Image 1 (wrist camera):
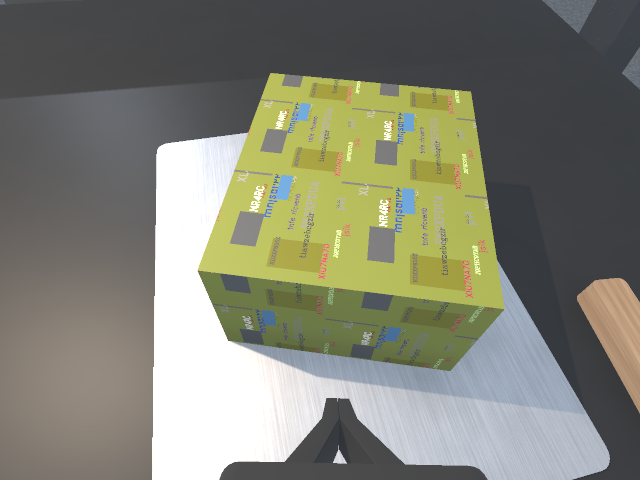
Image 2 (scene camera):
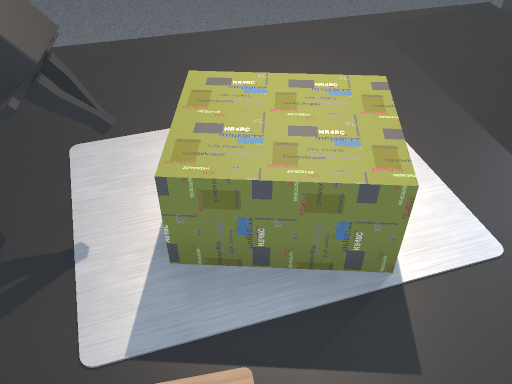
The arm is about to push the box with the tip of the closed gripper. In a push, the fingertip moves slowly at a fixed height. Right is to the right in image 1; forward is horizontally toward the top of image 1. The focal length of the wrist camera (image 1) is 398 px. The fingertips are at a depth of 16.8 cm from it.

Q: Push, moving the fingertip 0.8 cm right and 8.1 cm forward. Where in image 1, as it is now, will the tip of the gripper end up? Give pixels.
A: (349, 253)

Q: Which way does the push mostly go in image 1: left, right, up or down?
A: up

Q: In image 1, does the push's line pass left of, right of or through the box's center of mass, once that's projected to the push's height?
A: Through it

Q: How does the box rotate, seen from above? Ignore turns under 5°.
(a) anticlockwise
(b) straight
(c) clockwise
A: b

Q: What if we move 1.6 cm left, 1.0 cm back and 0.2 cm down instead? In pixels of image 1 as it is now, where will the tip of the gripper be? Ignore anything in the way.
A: (298, 439)

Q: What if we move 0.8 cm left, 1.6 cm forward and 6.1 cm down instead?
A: (316, 408)

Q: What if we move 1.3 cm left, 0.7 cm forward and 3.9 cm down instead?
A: (306, 416)

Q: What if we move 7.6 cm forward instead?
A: (333, 260)

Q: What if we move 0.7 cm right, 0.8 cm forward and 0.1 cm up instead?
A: (353, 393)

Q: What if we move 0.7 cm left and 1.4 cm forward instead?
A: (320, 379)

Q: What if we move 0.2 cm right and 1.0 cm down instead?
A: (339, 418)
